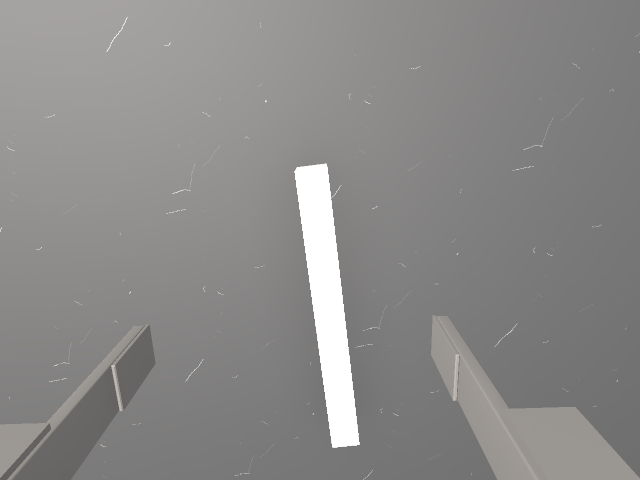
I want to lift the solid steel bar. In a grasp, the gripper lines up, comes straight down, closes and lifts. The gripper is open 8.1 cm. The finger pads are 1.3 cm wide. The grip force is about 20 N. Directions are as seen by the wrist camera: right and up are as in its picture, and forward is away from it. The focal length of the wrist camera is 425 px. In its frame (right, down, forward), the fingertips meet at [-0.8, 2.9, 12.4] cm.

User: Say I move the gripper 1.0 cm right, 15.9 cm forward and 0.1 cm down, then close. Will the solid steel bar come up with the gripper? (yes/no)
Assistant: yes

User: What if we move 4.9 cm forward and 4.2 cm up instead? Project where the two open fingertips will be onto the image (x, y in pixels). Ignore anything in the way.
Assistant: [200, 211] and [399, 204]
